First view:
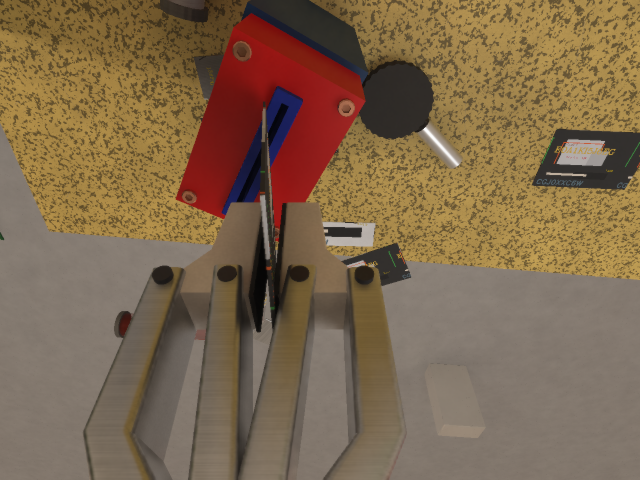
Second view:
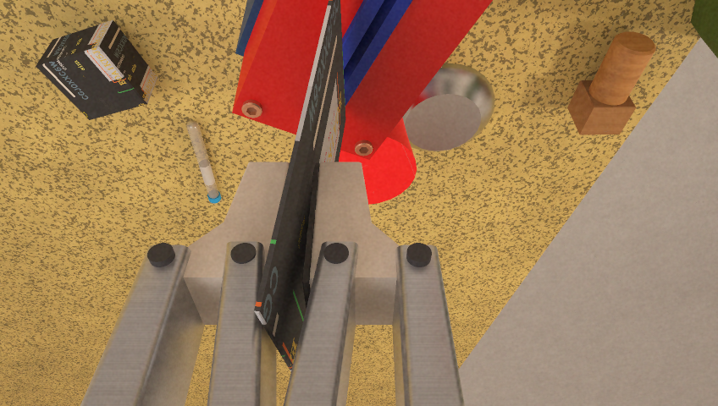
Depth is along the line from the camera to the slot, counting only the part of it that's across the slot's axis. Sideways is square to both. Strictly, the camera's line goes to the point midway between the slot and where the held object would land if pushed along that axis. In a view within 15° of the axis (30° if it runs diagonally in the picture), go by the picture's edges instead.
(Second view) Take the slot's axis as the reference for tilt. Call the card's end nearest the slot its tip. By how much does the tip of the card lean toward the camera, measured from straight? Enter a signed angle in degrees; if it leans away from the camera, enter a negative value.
7°

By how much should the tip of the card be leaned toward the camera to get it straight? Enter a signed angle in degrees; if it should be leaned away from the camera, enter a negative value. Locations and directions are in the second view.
-7°

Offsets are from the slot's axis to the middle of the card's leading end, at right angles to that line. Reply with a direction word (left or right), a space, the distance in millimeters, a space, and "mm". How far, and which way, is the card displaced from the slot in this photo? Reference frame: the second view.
left 5.3 mm

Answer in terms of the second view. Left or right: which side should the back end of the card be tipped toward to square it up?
Right

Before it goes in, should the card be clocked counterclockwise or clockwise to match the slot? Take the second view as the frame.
clockwise

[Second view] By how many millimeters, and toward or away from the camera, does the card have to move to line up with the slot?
0.7 mm away from the camera.

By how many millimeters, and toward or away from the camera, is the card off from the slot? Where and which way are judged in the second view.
0.7 mm toward the camera.
